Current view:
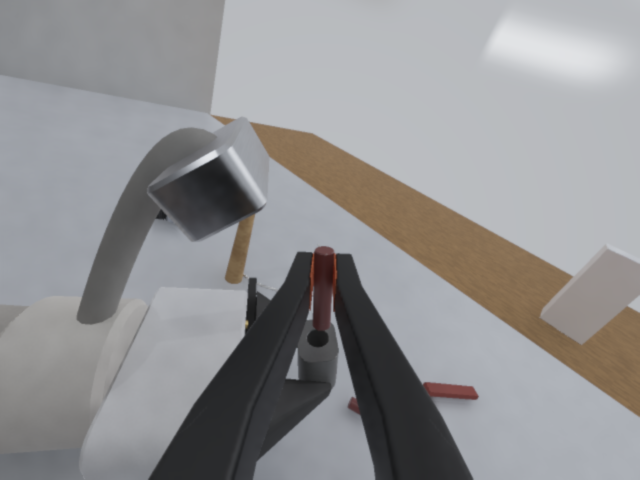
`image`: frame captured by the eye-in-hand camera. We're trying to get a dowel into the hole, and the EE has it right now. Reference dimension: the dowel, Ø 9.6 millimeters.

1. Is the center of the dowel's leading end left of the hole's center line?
No

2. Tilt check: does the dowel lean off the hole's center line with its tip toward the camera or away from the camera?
Toward

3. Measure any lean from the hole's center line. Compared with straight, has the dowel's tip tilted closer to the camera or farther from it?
Closer to the camera.

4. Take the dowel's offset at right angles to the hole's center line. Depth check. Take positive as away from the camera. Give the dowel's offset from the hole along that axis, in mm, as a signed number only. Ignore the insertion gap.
-2.7
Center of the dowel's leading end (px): (321, 325)
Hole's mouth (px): (317, 337)
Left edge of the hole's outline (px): (306, 337)
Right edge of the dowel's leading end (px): (329, 325)
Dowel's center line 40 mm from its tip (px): (324, 257)
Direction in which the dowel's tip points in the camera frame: [-0.03, 0.92, 0.39]
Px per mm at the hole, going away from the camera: 1.4
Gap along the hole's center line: 13.2 mm
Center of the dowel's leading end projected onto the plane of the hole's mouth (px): (320, 341)
